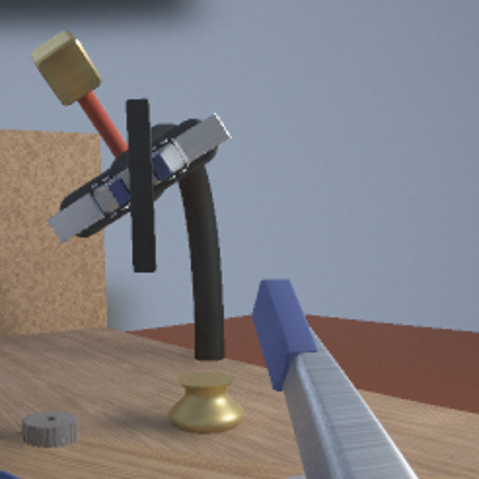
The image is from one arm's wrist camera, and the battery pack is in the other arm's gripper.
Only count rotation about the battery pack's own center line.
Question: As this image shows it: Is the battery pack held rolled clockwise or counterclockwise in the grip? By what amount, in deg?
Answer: Clockwise, 30 degrees

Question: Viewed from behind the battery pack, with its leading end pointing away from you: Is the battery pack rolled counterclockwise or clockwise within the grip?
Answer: Counterclockwise
